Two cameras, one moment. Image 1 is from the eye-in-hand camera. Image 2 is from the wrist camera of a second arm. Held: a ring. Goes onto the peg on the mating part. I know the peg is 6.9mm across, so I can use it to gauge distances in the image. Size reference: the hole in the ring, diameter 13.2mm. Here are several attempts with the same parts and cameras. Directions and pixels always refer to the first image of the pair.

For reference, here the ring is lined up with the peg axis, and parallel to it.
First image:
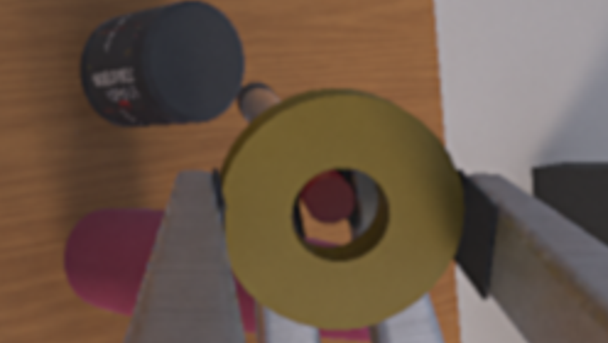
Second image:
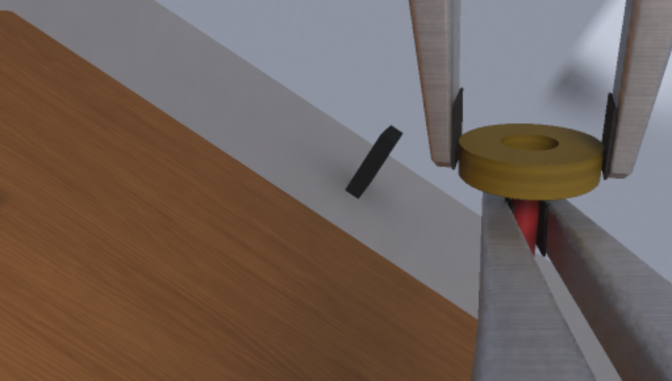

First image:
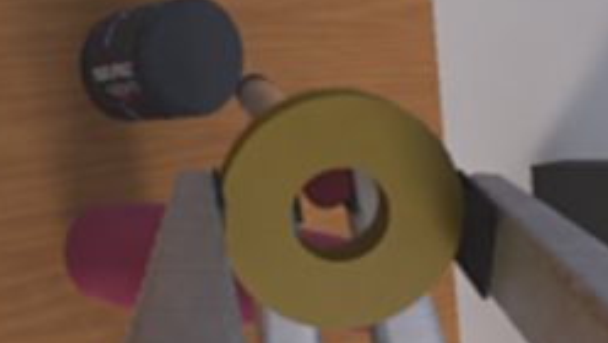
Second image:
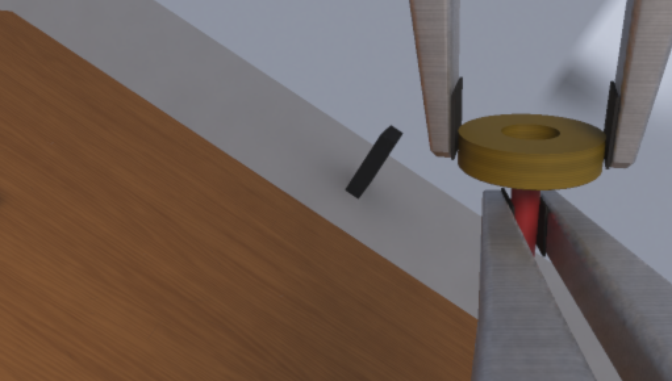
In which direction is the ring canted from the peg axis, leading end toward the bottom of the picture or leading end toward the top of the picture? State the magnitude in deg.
0.0°

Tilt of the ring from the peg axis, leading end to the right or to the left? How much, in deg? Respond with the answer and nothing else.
0.0°

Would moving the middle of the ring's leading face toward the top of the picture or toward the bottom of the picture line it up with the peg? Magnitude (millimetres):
up, 1.5 mm

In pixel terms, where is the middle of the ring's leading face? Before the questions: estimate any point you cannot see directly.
(330, 201)

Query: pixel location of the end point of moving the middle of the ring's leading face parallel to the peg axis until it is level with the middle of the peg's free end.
(326, 196)

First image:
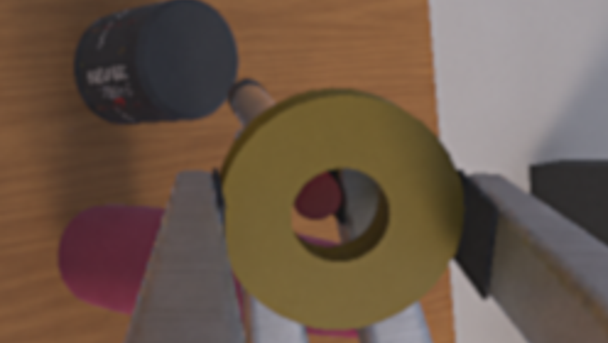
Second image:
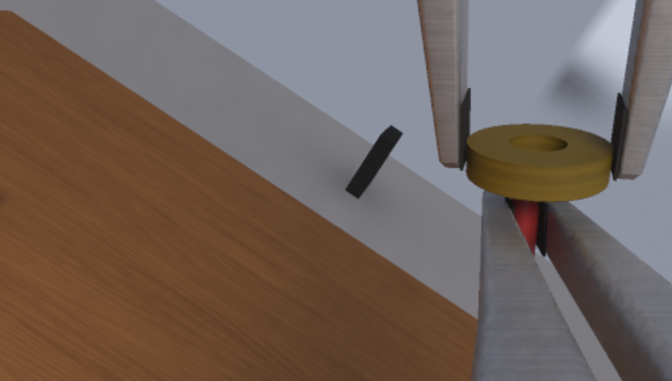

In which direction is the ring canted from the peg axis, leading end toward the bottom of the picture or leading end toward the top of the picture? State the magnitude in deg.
up, 0.2°

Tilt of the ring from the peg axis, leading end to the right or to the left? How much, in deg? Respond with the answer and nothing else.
left, 0.2°

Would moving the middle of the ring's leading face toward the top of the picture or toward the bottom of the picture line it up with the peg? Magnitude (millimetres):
up, 0.5 mm

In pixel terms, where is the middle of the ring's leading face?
(330, 201)

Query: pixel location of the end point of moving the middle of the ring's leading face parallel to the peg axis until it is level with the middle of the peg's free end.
(329, 200)

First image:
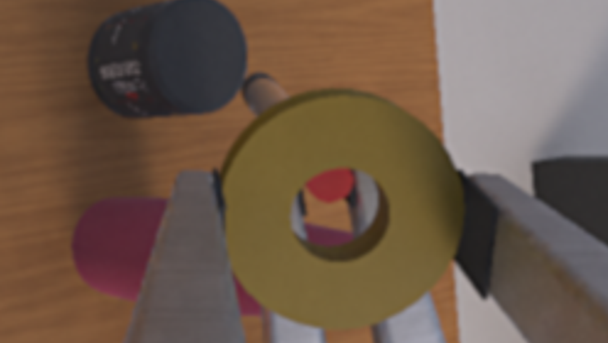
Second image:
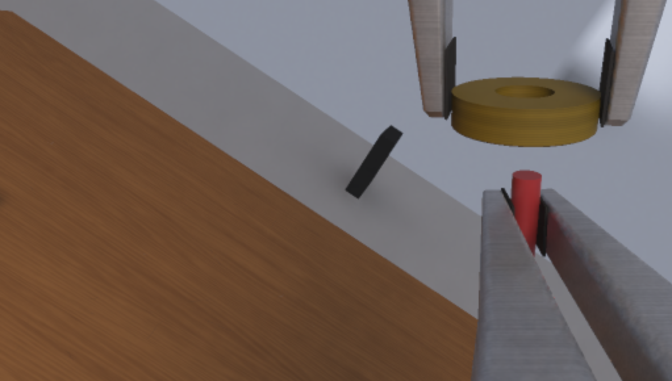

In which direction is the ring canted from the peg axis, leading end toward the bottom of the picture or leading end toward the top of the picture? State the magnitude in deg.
up, 0.3°

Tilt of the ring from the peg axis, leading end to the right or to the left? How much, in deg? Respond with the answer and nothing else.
right, 0.1°

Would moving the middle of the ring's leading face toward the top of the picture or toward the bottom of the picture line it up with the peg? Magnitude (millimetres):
up, 0.3 mm

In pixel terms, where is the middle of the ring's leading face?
(330, 201)

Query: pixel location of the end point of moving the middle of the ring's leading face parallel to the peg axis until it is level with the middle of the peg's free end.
(316, 182)
